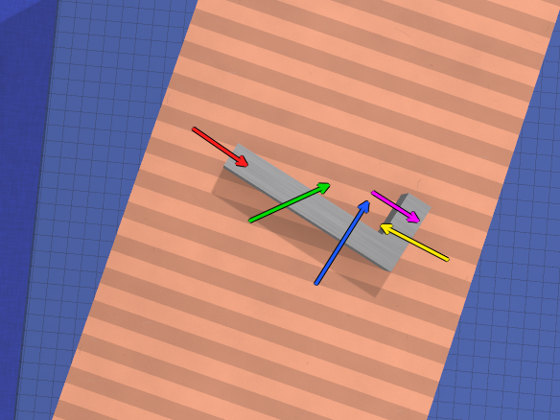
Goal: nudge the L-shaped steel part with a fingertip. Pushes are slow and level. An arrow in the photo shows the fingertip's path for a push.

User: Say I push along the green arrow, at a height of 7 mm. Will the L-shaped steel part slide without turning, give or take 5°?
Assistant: No
